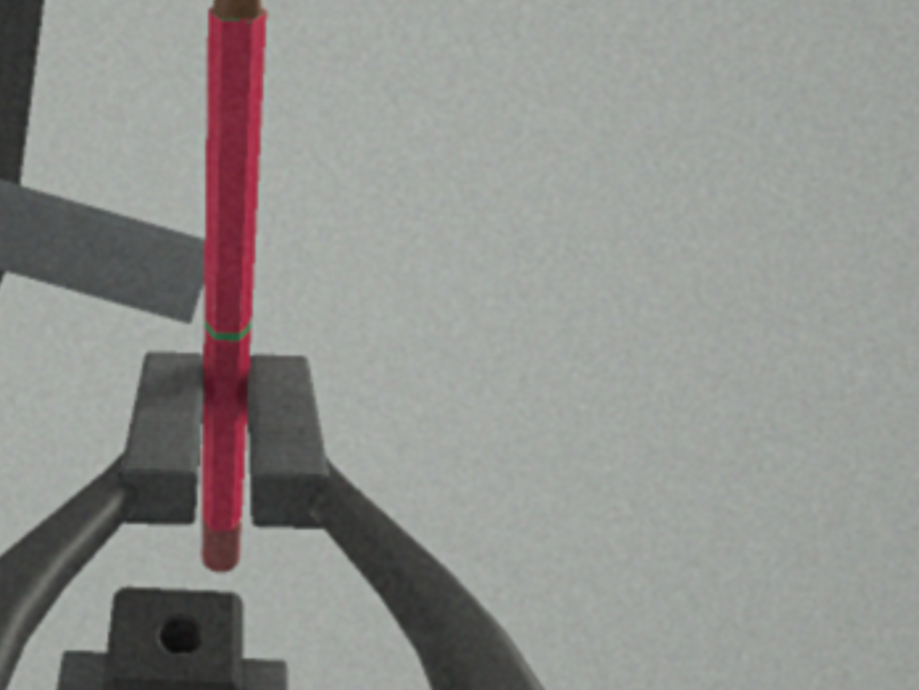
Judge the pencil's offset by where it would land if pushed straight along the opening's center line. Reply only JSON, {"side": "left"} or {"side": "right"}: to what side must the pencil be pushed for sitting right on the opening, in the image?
{"side": "left"}

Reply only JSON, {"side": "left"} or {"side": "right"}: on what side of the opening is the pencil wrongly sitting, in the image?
{"side": "right"}

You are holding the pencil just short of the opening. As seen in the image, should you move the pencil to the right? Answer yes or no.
No

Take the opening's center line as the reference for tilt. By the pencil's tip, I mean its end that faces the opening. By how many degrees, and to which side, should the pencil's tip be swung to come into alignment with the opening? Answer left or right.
2 degrees, left

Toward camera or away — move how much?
1.4 mm toward the camera.

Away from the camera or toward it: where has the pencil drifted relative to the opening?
Away from it

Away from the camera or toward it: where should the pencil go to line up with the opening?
Toward it
